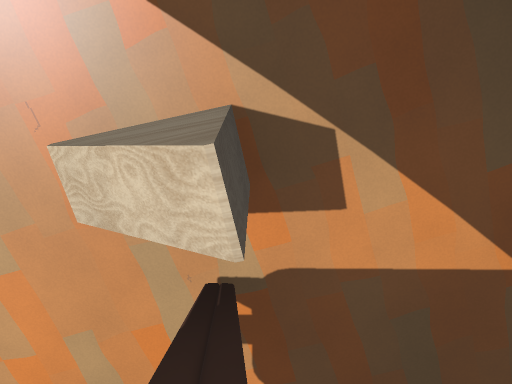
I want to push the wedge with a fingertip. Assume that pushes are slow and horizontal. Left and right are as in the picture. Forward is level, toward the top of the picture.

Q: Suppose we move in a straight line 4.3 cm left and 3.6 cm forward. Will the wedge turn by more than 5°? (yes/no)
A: yes

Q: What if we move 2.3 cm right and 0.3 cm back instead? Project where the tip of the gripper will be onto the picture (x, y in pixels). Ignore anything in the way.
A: (283, 296)

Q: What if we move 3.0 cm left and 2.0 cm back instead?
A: (141, 333)
